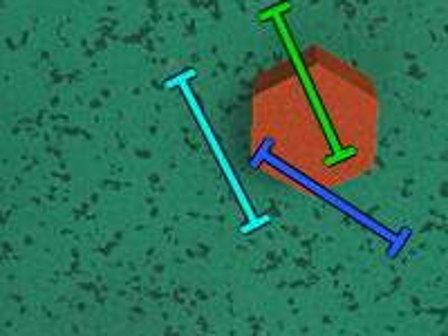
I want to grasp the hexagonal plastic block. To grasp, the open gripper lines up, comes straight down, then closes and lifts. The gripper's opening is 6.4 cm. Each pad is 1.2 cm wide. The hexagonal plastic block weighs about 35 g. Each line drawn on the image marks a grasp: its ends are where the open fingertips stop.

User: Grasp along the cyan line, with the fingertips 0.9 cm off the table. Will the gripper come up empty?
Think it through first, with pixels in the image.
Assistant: Open fingertips: [180, 78] and [255, 223]
Way in: clear.
Between the pads: nothing. They close 0.7 cm to the side of it.
Answer: Yes.
